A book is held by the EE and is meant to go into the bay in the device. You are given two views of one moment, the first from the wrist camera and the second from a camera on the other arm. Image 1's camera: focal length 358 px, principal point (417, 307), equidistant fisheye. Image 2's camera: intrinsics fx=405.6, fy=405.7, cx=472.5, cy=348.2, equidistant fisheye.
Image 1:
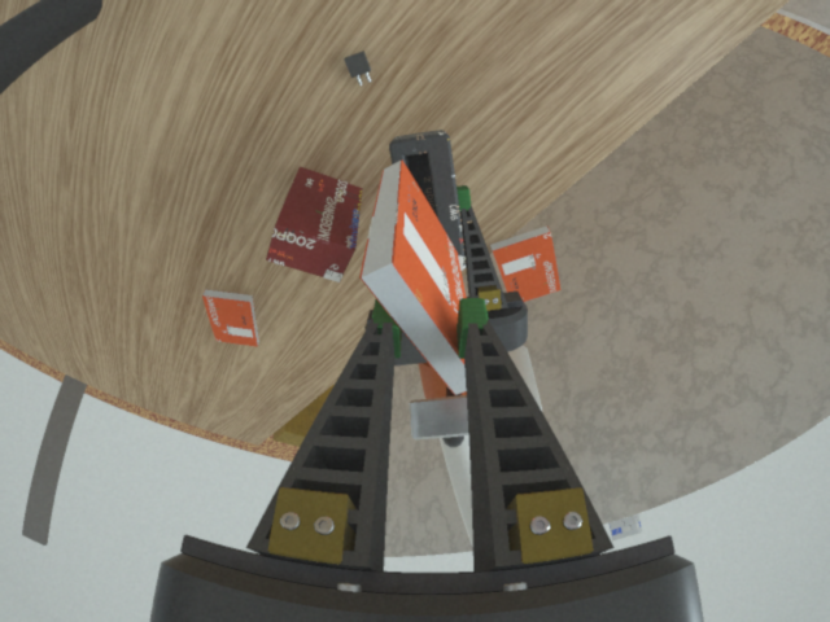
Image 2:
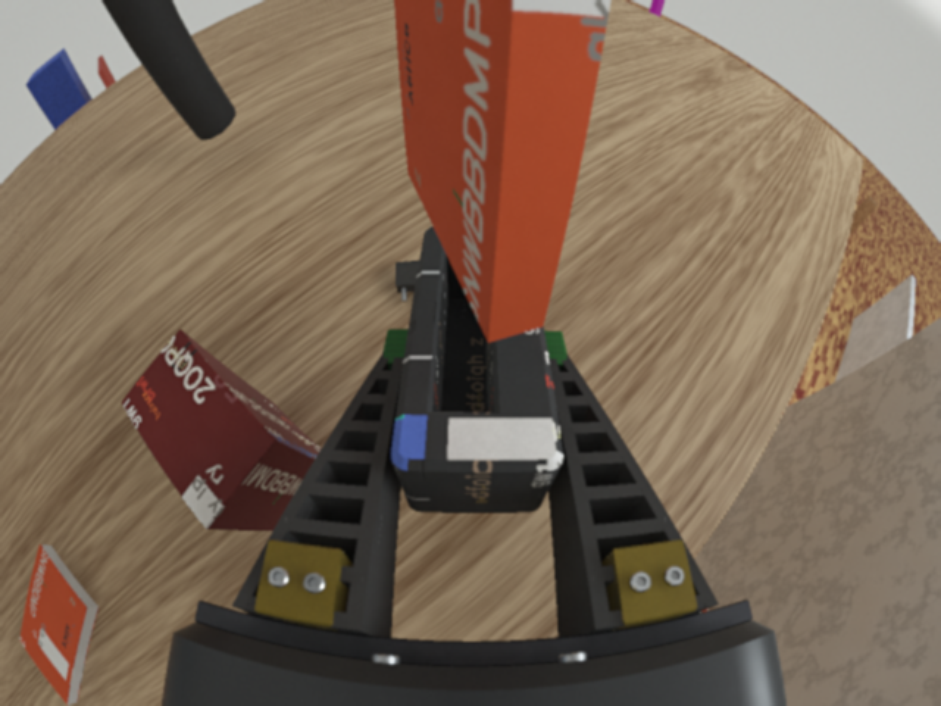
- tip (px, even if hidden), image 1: (422, 213)
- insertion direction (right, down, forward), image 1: [0.01, -0.54, 0.84]
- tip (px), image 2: (462, 235)
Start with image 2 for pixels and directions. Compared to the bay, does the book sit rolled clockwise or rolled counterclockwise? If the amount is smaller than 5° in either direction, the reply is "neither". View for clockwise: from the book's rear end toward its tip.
counterclockwise
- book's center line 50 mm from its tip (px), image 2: (462, 54)
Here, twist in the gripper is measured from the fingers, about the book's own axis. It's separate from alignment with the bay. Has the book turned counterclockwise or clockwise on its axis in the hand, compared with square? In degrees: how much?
counterclockwise, 28.7°
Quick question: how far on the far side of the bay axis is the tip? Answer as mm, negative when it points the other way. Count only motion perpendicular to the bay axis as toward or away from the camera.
3.4
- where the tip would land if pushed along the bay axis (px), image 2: (462, 298)
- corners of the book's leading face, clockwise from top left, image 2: (411, 176), (443, 170), (537, 328), (491, 342)
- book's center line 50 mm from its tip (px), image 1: (425, 255)
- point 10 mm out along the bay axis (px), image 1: (424, 211)
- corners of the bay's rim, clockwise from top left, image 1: (404, 156), (427, 152), (442, 255), (421, 257)
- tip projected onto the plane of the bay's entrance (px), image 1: (422, 203)
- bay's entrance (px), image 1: (424, 207)
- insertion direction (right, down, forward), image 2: [-0.02, 0.67, 0.75]
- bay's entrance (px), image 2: (465, 305)
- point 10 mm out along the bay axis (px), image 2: (465, 279)
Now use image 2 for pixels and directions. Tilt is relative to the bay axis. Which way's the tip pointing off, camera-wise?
Away from the camera.
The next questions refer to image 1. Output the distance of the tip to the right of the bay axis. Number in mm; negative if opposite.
-1.4
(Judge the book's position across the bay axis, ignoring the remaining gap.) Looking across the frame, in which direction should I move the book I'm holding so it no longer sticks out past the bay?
To the right.
